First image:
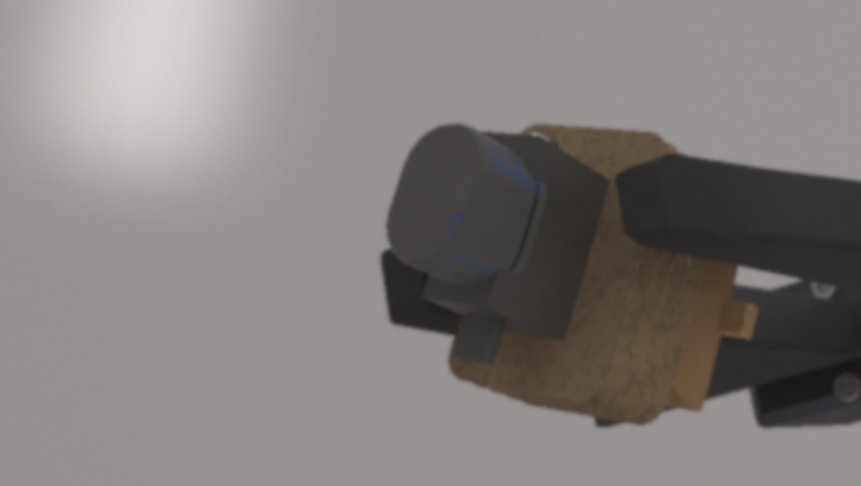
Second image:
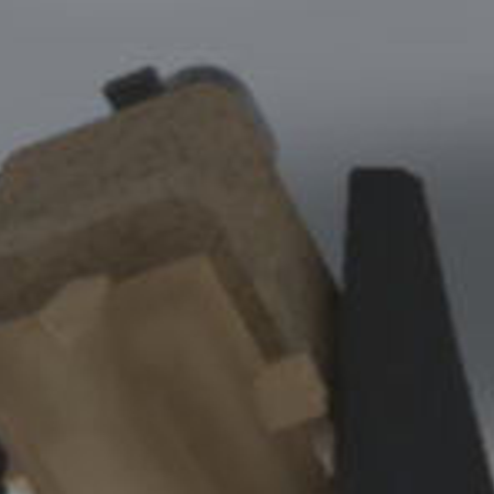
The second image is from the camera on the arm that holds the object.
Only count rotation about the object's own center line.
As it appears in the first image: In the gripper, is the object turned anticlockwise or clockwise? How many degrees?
Clockwise, 22 deg
